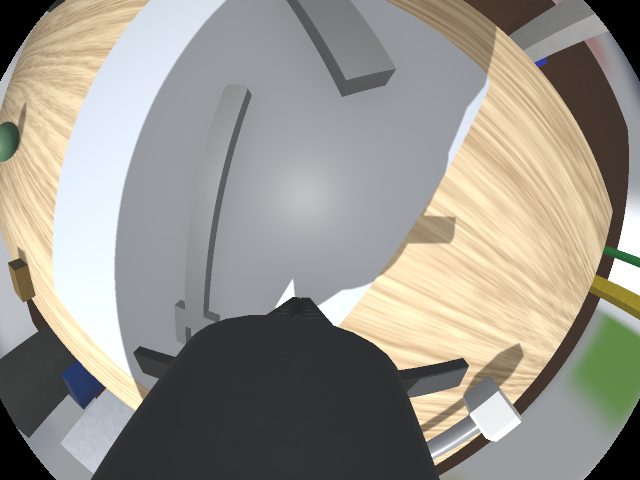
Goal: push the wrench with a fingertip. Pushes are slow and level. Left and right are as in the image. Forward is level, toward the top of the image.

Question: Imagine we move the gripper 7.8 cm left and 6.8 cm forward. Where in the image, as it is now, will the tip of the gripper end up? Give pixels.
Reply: (167, 190)

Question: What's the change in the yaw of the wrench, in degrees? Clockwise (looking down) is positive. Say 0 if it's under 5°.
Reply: -26
